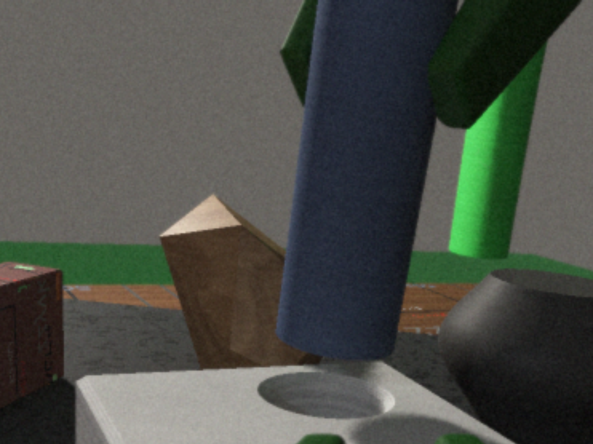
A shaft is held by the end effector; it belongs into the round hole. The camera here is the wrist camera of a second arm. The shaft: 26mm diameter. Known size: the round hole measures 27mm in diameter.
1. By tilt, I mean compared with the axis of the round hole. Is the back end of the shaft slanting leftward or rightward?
It slants rightward.
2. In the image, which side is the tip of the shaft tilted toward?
Left
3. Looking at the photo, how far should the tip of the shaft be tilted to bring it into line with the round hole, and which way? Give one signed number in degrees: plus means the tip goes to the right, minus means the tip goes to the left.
3°
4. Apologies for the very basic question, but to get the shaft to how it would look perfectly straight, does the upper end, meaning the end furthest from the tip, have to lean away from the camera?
Yes
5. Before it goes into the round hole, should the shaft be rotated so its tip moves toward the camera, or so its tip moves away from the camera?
It should be rotated so its tip moves toward the camera.
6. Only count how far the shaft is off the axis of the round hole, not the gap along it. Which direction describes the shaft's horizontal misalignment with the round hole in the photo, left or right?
Right
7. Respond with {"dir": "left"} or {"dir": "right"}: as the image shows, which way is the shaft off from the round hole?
{"dir": "right"}
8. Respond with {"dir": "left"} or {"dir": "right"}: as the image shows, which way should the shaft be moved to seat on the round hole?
{"dir": "left"}
